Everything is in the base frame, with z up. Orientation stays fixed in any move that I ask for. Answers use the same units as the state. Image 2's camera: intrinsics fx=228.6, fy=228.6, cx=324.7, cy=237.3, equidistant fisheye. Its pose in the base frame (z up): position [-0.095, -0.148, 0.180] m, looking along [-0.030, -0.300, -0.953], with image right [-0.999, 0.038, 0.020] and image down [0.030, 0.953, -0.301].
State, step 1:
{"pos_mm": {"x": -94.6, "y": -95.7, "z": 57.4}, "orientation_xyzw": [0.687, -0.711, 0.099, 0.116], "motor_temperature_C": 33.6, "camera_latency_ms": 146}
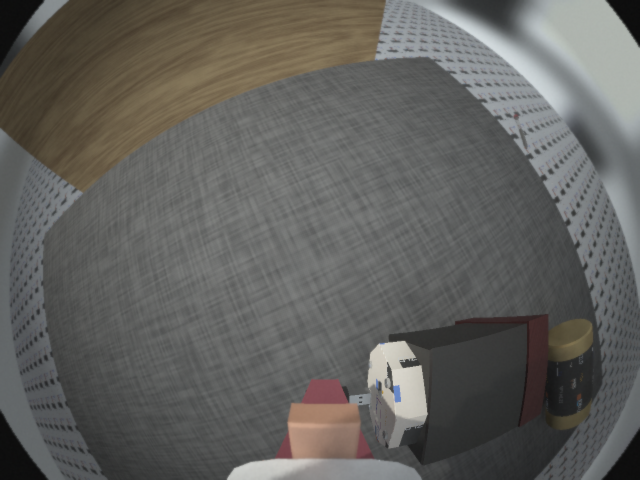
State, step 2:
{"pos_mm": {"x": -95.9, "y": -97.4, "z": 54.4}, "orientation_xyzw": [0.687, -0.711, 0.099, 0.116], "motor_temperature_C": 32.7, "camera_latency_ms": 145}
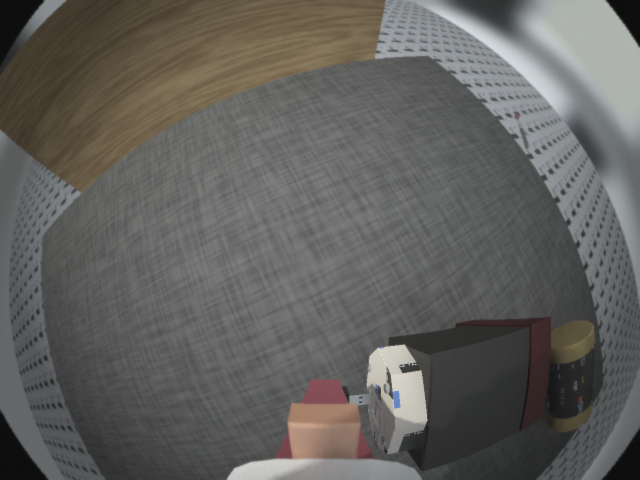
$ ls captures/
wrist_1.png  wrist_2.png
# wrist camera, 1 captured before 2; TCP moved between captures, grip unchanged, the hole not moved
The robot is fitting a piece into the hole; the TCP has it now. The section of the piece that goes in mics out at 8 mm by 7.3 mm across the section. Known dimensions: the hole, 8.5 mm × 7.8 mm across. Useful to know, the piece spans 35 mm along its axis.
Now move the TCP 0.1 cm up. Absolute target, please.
{"x": -95.9, "y": -97.4, "z": 55.4}

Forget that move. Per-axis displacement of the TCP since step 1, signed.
{"x": -1.3, "y": -1.7, "z": -3.0}
